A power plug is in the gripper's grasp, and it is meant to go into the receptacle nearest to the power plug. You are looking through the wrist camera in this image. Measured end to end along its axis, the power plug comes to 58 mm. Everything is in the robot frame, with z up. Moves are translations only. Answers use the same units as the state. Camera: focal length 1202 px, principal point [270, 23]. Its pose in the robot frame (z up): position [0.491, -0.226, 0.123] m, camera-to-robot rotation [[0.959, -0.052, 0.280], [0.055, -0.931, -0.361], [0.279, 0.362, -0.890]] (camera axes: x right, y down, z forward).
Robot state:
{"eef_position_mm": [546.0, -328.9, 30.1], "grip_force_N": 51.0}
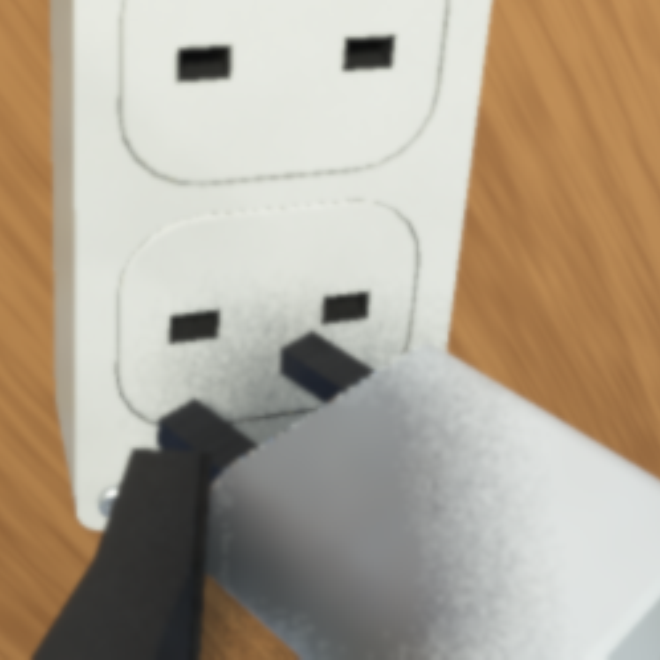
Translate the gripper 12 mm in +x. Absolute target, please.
[558.0, -328.9, 30.1]
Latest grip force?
51.0 N
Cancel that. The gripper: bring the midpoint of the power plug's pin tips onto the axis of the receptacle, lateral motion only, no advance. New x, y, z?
[553.0, -325.2, 30.1]
